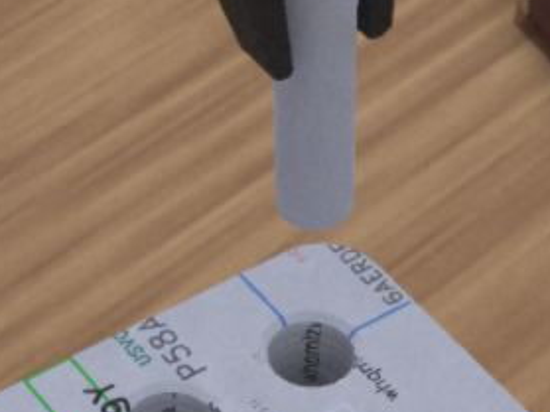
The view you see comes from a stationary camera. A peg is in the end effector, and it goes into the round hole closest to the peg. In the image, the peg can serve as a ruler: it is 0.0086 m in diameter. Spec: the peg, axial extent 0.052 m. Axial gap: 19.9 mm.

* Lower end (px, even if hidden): [314, 205]
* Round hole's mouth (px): [311, 348]
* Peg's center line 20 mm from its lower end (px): [314, 79]
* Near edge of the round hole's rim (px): [309, 382]
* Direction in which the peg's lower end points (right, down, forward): [0.04, 0.59, 0.81]
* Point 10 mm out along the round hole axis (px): [315, 288]
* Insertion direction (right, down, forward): [-0.01, 0.67, 0.74]
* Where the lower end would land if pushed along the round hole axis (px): [307, 329]
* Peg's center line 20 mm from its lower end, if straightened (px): [323, 66]
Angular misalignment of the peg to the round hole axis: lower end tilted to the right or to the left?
Right
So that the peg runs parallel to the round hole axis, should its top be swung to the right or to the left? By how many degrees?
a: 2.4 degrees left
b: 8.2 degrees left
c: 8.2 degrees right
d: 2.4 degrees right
d
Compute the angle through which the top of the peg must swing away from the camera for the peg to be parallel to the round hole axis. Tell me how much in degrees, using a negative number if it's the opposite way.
5.8
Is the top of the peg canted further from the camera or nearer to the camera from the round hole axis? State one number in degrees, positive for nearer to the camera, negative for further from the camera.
5.8
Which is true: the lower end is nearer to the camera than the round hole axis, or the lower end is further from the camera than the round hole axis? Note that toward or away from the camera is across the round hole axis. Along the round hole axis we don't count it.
Further
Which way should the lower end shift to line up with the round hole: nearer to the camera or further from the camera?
Nearer
